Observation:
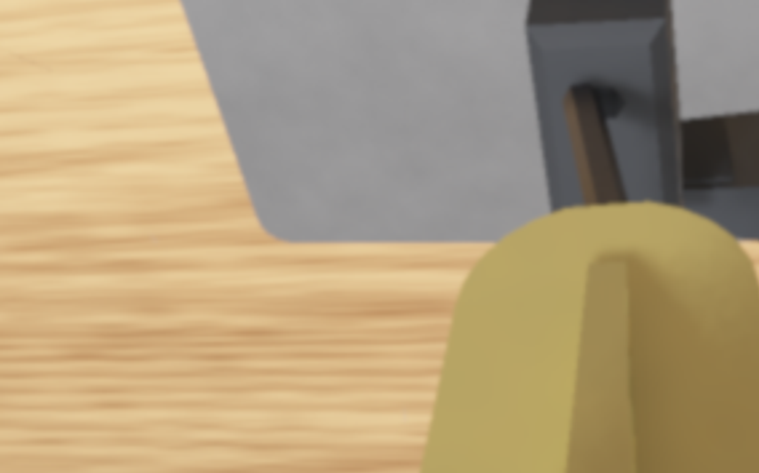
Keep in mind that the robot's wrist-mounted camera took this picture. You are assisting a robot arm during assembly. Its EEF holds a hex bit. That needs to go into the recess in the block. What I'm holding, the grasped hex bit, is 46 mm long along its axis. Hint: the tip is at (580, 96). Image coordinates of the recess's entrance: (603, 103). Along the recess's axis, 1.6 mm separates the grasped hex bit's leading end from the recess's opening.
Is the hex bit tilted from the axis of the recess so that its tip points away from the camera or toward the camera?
away
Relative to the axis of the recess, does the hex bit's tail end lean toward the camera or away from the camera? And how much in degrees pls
toward, 6°
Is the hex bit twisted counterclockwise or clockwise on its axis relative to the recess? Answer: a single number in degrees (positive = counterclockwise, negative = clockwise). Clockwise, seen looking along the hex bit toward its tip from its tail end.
0
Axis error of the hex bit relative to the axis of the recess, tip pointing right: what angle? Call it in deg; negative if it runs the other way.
-10
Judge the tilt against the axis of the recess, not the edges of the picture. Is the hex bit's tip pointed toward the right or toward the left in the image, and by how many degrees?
Toward the left, 10°
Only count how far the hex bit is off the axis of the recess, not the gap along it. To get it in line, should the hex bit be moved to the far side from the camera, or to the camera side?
To the far side from the camera, 2 mm.
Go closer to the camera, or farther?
Farther.
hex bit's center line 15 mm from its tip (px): (600, 178)
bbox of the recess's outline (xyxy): [582, 86, 625, 119]
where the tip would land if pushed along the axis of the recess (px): (581, 87)
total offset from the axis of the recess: 3 mm
